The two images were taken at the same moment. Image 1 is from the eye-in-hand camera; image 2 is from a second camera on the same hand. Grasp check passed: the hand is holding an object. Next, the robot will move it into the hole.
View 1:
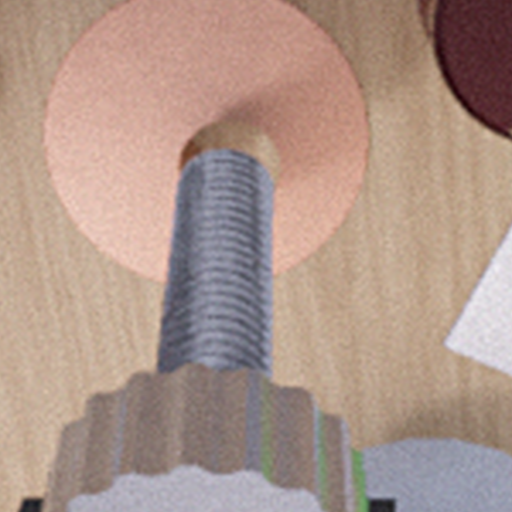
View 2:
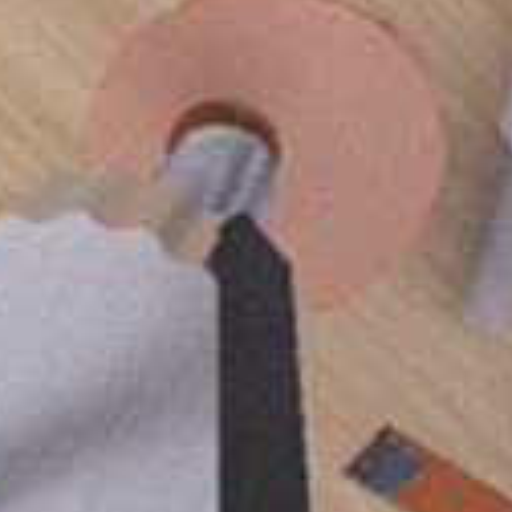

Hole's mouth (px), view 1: (229, 168)
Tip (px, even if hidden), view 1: (225, 187)
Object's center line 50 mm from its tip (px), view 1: (215, 348)
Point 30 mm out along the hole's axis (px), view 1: (218, 220)
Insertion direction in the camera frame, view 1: [-0.02, -0.53, 0.84]
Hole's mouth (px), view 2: (222, 152)
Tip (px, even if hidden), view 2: (221, 176)
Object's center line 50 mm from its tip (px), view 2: (162, 266)
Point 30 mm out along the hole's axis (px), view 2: (220, 227)
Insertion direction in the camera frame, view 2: [-0.01, -0.49, 0.87]
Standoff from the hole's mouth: 10.9 mm
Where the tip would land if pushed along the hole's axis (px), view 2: (222, 150)
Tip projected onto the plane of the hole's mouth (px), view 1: (229, 169)

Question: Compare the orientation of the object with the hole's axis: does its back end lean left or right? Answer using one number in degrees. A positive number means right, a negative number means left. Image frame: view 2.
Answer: -9.4

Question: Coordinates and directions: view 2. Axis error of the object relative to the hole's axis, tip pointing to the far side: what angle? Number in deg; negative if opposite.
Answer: 9.7

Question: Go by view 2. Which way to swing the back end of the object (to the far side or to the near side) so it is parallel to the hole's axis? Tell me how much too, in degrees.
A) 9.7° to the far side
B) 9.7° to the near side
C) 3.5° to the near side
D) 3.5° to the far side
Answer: A

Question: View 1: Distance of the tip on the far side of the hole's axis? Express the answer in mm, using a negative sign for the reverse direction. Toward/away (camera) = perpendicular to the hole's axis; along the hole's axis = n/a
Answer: 0.3
